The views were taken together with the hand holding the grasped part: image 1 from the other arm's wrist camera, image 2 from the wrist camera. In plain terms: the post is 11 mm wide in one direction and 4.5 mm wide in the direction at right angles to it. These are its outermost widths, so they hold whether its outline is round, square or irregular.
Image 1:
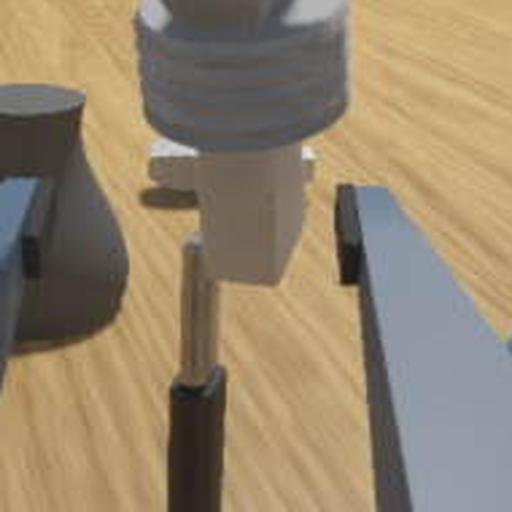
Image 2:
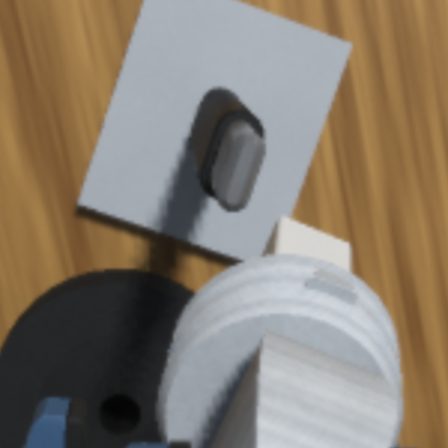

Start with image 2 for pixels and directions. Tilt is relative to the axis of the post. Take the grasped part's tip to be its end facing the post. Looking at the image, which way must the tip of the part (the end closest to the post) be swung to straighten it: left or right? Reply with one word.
left
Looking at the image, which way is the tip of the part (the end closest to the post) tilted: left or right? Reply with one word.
right
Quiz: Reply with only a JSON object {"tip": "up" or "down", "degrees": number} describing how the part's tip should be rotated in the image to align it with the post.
{"tip": "down", "degrees": 13}
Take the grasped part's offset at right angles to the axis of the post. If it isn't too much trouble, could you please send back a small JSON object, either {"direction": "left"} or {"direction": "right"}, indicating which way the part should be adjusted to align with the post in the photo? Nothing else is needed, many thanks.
{"direction": "left"}
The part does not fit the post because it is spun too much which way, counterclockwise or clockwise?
clockwise
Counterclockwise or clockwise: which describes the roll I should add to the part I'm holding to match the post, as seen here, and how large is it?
Counterclockwise, 3°.
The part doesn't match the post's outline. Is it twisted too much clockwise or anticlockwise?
clockwise
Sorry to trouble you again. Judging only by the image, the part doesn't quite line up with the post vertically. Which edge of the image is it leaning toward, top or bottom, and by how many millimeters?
Bottom, 14.3 mm
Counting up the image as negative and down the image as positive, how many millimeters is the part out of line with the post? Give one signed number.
+14.3 mm
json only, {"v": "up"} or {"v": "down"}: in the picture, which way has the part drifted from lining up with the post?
{"v": "down"}
